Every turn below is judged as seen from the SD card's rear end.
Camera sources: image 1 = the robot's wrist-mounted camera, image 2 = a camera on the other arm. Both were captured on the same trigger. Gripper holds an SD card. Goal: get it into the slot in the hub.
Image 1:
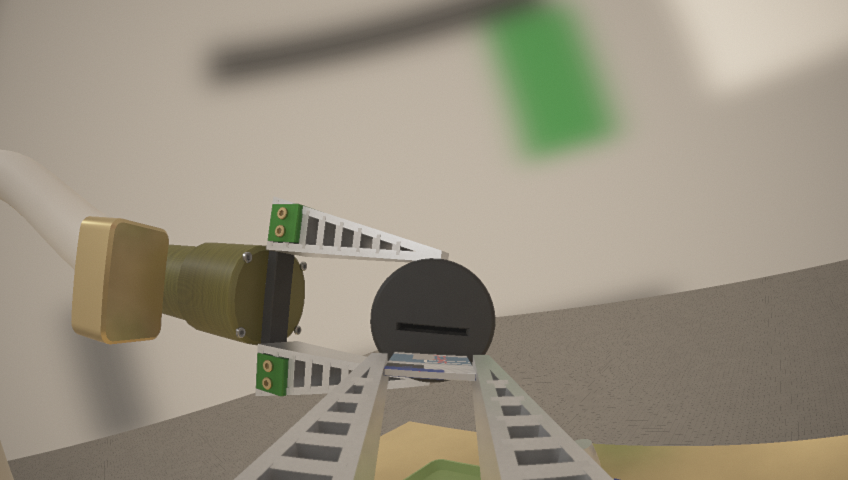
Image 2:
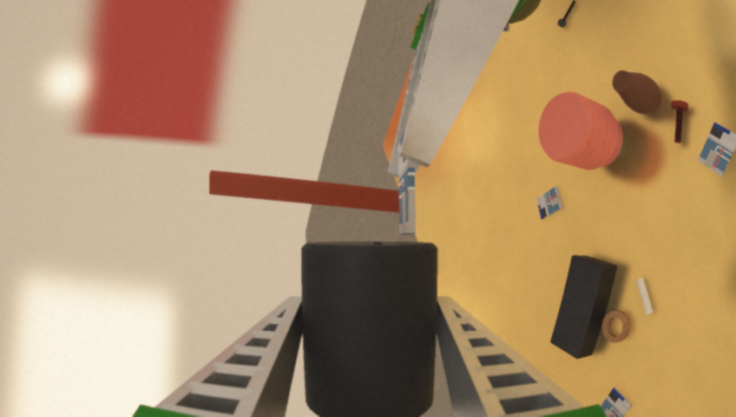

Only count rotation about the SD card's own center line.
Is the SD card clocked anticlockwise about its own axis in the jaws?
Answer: No
